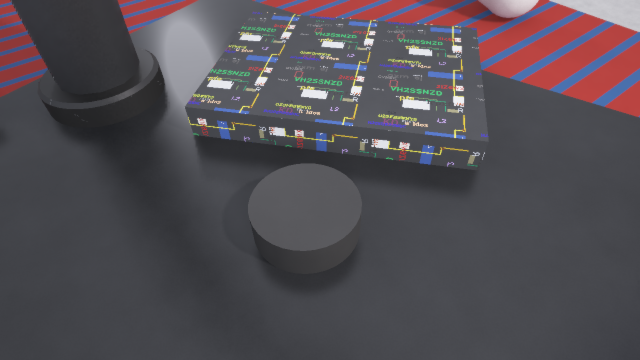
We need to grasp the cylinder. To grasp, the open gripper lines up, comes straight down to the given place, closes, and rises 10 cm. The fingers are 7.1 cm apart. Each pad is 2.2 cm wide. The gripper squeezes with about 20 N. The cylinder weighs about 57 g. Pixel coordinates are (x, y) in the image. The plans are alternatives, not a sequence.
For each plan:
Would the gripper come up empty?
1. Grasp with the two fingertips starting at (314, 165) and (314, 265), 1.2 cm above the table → No
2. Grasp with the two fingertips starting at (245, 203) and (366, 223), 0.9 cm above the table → No
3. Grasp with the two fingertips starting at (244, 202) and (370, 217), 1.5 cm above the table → No
